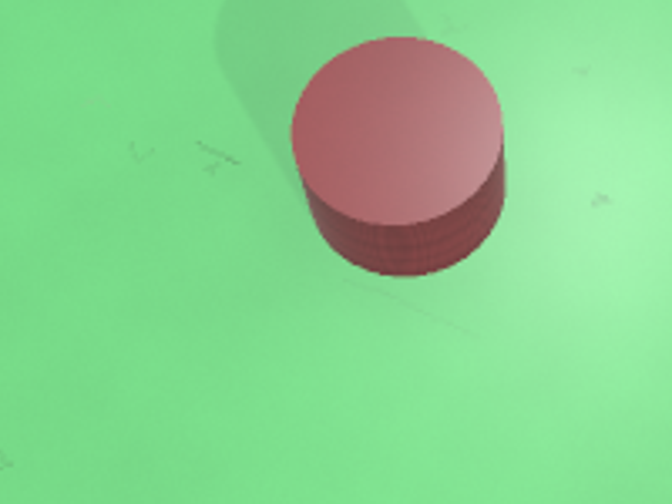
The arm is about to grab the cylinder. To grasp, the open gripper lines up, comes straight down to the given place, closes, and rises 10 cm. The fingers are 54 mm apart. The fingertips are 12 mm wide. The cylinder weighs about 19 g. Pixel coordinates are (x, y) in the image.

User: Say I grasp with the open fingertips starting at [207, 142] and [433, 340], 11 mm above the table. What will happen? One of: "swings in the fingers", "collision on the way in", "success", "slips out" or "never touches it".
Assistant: slips out
